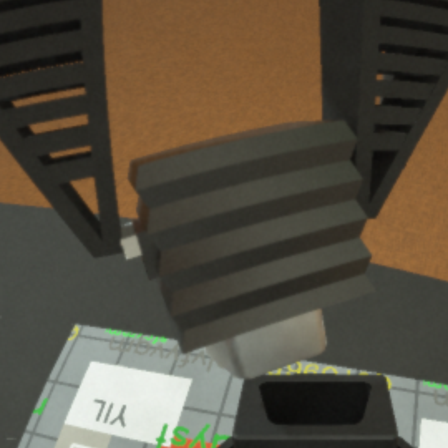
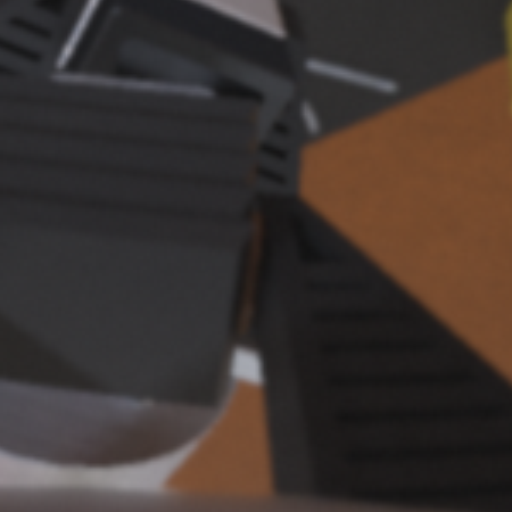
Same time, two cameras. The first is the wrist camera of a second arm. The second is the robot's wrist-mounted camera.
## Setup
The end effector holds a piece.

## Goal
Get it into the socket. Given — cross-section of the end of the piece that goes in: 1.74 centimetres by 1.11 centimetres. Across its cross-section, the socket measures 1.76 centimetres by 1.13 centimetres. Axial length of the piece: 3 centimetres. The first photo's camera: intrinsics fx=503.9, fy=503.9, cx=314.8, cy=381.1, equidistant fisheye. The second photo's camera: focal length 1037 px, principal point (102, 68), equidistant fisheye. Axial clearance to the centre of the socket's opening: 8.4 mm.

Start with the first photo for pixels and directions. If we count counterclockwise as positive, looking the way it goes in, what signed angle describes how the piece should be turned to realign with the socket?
-23°
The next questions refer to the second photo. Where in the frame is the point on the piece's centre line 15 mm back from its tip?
(110, 210)
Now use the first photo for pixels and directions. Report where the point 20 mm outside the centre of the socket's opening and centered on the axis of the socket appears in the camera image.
(315, 274)
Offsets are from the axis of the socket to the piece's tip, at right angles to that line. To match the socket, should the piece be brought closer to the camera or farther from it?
Closer
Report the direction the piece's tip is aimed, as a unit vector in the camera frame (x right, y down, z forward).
[0.15, 0.83, 0.53]
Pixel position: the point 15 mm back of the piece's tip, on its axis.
(250, 250)
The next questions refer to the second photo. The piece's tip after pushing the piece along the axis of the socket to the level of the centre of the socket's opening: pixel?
(130, 80)
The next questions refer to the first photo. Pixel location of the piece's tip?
(272, 351)
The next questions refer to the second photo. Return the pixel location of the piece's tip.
(131, 125)
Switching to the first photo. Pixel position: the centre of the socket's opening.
(315, 402)
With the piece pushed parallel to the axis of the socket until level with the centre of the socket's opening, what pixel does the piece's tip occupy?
(275, 399)
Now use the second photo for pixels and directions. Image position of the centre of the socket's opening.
(176, 104)
